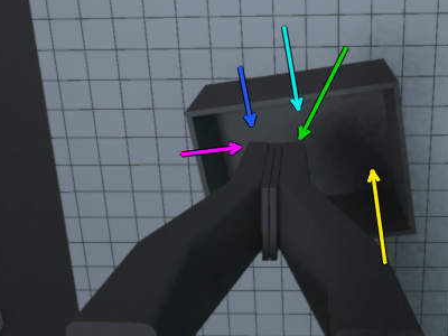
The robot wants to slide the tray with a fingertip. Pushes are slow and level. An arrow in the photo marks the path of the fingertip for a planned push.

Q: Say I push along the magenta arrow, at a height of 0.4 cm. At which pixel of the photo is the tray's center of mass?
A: (304, 149)

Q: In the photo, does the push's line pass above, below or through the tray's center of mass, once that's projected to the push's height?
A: Through it

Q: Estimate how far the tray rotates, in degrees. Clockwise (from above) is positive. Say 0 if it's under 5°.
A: 0
